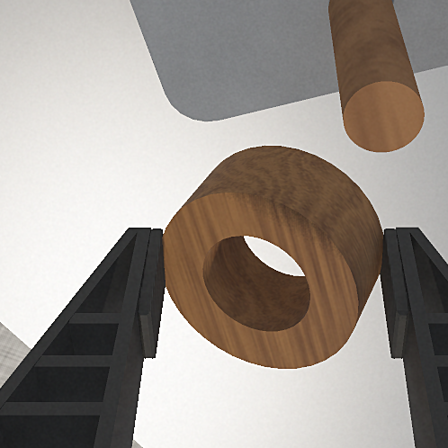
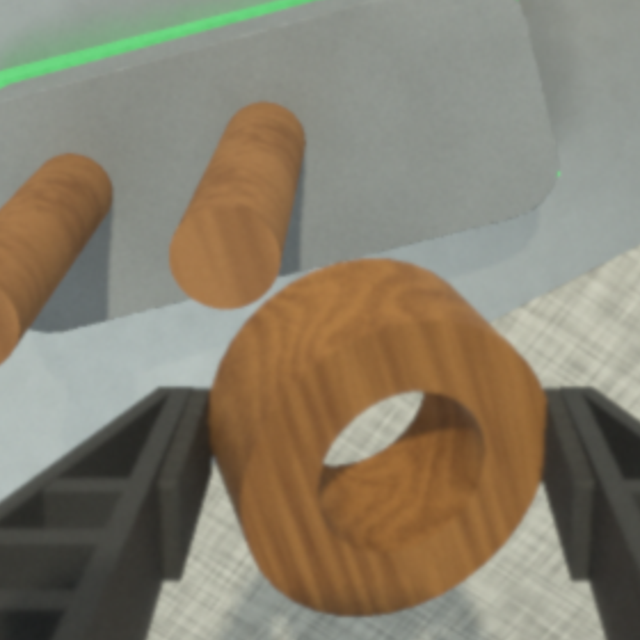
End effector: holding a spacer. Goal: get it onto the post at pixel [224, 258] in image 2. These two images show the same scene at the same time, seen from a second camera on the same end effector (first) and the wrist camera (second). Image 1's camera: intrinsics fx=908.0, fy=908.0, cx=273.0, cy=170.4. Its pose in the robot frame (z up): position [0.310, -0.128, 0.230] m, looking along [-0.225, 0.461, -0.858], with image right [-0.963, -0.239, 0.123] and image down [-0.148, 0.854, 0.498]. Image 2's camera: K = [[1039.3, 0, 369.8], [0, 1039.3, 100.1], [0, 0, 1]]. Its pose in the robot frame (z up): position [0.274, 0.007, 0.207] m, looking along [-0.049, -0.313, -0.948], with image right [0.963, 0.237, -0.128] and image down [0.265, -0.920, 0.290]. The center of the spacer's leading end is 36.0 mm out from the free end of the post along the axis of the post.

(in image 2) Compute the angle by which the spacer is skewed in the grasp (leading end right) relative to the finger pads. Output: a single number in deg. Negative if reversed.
-21.0
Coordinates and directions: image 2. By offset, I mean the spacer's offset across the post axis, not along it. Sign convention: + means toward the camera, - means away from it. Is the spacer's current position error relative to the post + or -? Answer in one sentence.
The error is +.
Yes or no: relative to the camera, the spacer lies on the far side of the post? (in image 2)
No
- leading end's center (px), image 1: [289, 231]
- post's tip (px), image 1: [383, 117]
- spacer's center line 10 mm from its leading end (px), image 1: [266, 268]
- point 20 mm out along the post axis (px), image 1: [395, 174]
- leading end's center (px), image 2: [351, 393]
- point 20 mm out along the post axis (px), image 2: [200, 326]
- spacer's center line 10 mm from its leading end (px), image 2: [387, 447]
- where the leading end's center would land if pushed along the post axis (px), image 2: [357, 254]
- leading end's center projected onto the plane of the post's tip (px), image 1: [286, 120]
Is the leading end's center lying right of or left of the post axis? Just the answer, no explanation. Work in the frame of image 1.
left
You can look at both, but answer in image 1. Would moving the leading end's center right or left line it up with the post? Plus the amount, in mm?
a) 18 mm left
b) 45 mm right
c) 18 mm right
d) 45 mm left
c
